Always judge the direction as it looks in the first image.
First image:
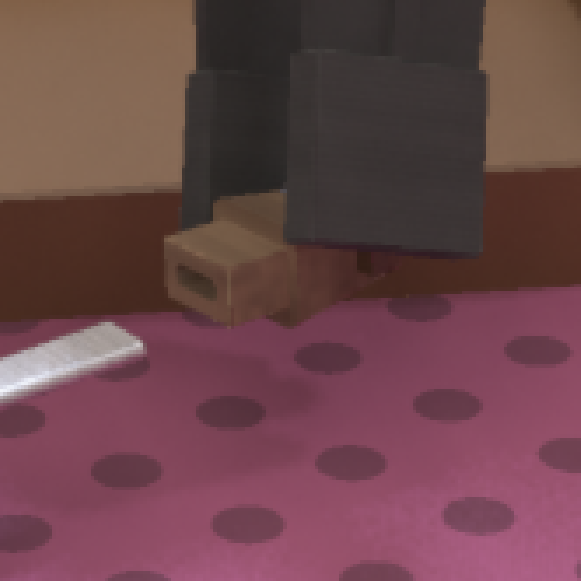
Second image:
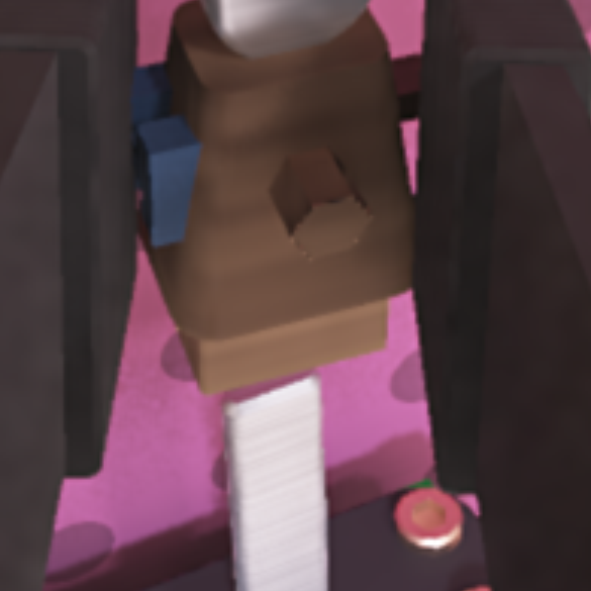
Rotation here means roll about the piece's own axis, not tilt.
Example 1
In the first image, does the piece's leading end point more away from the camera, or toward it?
toward
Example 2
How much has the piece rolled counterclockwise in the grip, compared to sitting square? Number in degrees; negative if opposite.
-20
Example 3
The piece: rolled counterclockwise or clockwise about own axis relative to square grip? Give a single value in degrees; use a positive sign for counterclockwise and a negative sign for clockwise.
-20
